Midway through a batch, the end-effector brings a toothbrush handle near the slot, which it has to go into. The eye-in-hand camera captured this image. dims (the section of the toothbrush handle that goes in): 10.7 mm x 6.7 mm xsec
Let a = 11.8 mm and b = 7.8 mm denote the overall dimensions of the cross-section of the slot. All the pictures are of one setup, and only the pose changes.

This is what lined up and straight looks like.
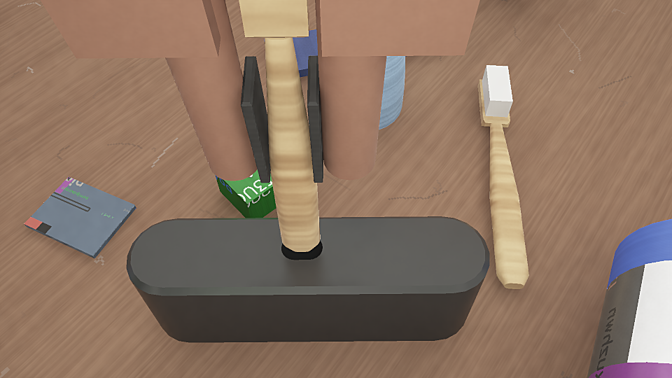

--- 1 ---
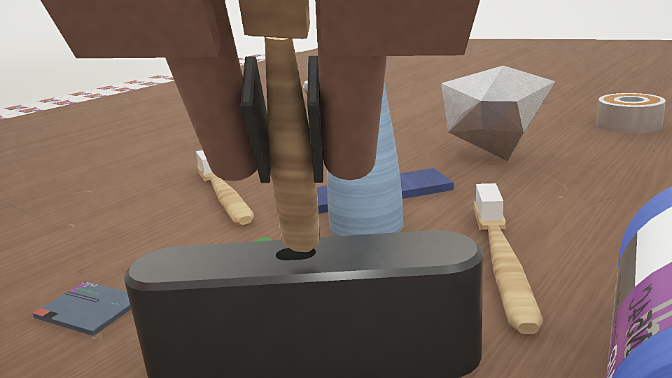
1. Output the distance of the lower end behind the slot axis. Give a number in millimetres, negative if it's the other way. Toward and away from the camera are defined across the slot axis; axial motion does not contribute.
-3
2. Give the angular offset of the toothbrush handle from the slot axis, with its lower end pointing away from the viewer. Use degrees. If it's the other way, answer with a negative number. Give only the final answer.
+33
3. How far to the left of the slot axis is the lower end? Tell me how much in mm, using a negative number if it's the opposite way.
-2
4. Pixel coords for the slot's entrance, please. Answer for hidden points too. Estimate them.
(295, 253)
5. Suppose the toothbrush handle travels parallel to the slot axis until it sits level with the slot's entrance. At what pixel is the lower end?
(303, 257)
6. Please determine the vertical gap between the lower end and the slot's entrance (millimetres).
4

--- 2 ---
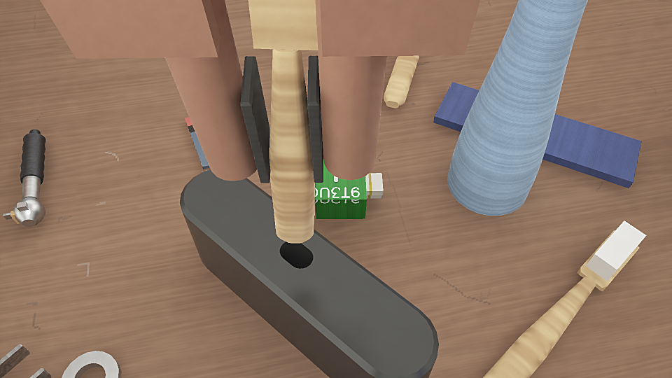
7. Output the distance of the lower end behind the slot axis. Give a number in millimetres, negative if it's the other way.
-5
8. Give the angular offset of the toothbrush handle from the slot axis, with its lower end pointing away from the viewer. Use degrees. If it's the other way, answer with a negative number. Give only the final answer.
+5
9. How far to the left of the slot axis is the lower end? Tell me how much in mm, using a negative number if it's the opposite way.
0
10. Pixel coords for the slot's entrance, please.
(296, 254)
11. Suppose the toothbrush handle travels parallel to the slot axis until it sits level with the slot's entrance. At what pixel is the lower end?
(298, 269)
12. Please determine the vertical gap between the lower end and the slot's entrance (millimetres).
19

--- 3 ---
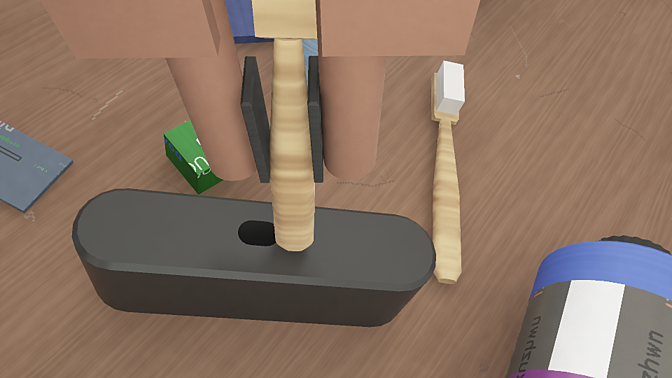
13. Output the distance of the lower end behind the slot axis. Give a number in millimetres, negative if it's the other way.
-2
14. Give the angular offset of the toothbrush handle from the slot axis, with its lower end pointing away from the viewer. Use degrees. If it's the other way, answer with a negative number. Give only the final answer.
-4
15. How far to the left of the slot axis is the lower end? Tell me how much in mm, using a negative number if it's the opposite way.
-11
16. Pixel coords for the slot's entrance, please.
(258, 233)
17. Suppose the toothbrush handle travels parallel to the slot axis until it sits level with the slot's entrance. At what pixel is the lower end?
(294, 246)
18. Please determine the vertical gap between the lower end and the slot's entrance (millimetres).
1

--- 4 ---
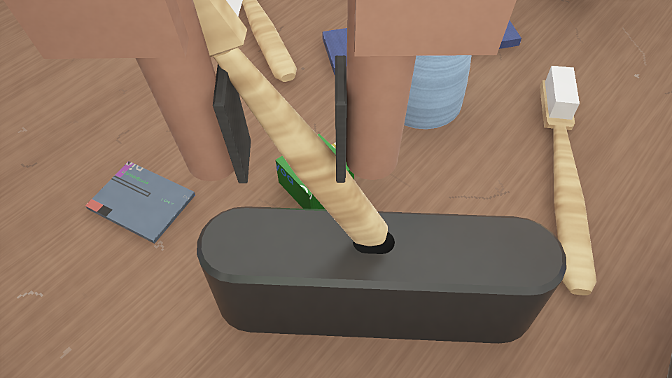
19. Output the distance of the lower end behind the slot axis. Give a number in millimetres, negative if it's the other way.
0
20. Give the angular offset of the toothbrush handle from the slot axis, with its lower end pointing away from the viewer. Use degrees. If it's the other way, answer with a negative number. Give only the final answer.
+3
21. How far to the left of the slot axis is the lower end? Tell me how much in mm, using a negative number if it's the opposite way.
0
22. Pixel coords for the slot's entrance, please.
(373, 241)
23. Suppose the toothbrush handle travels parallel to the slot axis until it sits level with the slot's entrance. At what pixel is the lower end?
(374, 241)
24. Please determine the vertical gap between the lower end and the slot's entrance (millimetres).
1

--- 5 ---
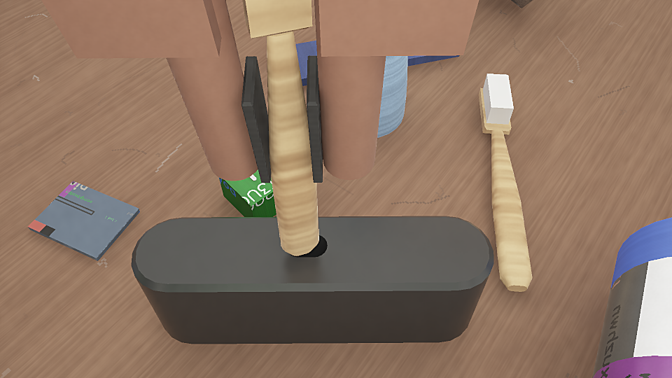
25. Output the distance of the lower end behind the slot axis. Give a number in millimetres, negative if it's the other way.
-2
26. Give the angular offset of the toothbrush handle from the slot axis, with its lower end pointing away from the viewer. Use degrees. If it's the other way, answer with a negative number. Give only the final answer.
+1
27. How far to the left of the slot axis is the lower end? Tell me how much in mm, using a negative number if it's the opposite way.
+2
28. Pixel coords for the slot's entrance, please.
(306, 245)
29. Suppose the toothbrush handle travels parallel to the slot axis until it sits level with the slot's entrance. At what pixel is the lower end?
(300, 251)
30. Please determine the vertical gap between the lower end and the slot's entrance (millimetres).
1

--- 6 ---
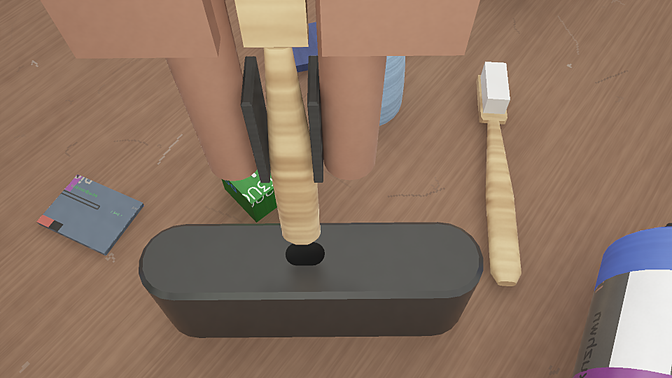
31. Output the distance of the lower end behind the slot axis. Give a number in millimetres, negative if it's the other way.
0
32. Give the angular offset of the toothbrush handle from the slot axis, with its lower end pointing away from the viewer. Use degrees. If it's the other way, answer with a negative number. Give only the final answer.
0
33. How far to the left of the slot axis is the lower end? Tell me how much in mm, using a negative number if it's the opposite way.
0
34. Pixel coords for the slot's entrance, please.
(305, 253)
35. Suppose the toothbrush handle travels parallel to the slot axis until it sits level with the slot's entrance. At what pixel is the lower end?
(304, 252)
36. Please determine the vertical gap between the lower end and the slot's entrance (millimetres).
9

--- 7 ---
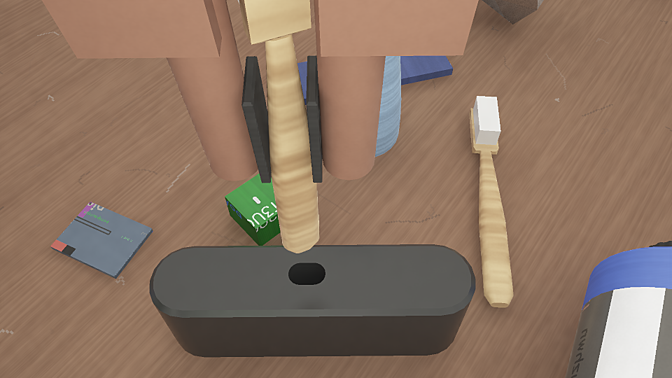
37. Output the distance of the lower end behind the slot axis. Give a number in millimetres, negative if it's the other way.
-2
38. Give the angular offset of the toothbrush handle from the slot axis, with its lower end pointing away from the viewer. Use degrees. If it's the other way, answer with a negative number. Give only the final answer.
0
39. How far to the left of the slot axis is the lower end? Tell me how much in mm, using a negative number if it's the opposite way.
+1
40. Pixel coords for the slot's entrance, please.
(306, 273)
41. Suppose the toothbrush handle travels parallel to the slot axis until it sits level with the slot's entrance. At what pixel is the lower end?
(305, 280)
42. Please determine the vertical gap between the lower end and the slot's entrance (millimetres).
22
